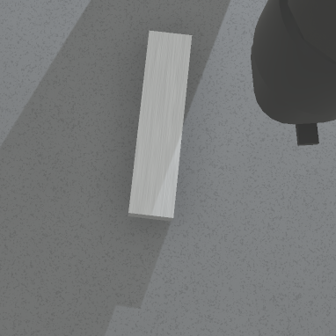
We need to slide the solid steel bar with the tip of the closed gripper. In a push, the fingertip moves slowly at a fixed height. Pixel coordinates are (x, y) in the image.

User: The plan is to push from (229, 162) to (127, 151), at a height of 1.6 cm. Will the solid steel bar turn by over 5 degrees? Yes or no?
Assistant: Yes
